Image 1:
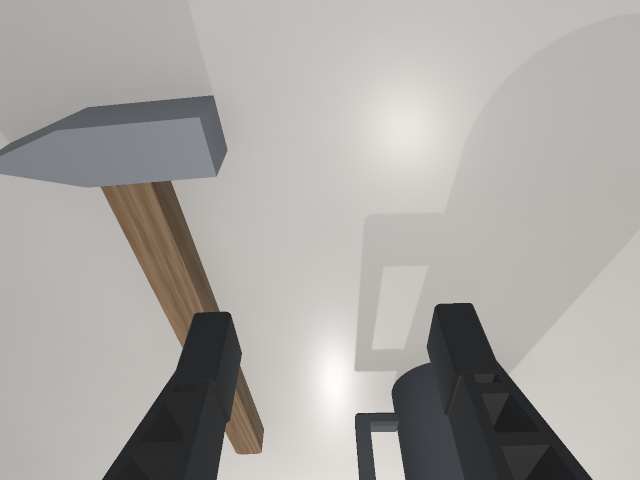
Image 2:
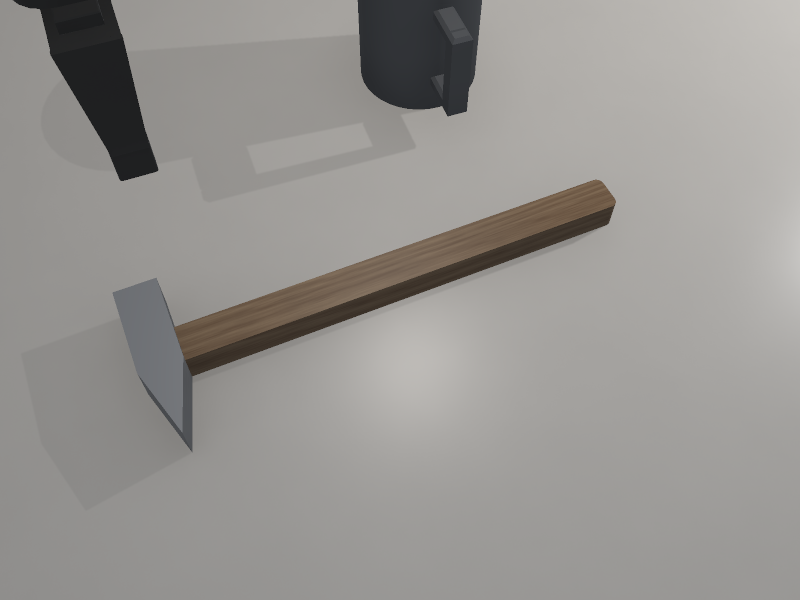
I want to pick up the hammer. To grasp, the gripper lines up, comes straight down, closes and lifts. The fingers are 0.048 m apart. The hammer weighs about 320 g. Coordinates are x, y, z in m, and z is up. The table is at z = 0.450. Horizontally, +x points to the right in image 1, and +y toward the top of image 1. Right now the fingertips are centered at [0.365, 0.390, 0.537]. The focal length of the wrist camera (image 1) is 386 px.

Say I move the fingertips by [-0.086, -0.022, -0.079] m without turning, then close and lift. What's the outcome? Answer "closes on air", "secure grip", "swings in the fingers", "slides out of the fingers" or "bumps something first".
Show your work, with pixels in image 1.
Open fingertips: [78, 221] and [185, 216]
Their height above the table: 0.008 m
Way in: clear.
The fingers overlap it by 0.009 m from their tips.
Width at the pads: 0.020 m
Once gripped, the pads press on it head-on.
Weight: about 320 g
Center of mass: [143, 189], 0.016 m horizontally from the middle of where it's gripped
The pads can hold that.
Answer: secure grip

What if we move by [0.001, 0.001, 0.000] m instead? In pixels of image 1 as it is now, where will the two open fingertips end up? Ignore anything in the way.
[240, 330] and [434, 323]

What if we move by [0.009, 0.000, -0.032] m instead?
[281, 250] and [434, 244]
